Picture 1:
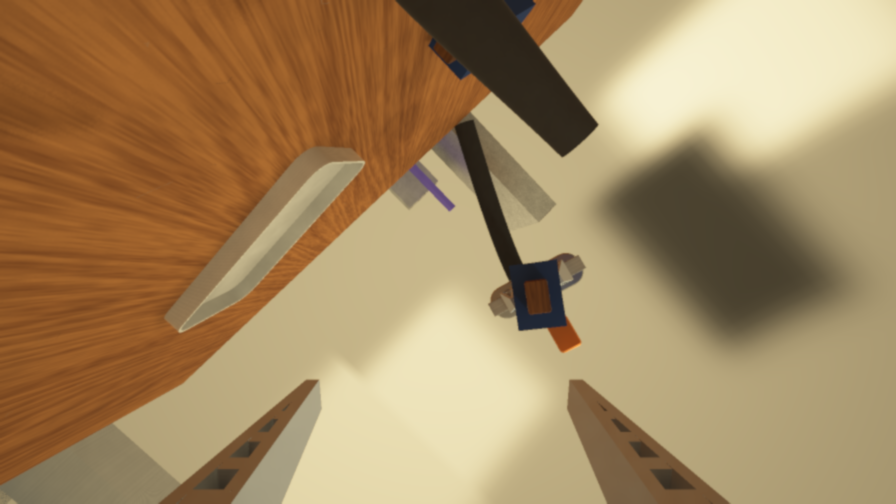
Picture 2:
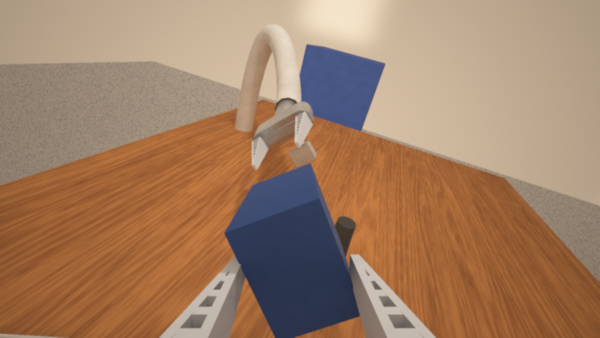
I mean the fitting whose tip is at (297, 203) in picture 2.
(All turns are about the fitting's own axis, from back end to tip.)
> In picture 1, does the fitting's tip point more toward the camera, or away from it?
Toward
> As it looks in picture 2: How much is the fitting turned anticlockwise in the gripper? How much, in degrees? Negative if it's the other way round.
21
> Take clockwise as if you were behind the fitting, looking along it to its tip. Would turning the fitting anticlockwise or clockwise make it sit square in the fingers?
Clockwise
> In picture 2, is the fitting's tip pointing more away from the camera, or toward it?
Away
